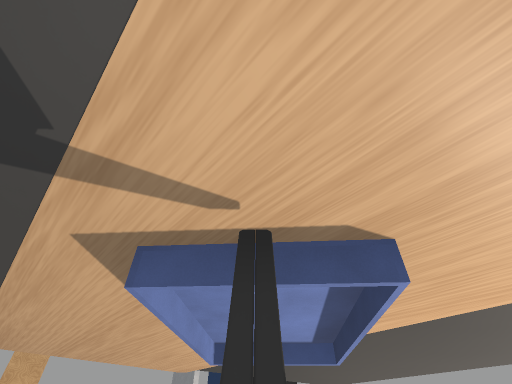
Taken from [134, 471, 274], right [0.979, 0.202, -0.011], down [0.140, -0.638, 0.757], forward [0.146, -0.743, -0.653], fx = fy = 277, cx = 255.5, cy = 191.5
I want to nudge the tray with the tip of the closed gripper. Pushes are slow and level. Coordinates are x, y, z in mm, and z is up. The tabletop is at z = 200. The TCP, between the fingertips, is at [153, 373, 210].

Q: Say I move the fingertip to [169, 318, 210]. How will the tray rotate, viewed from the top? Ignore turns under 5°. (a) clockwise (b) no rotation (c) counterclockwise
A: b
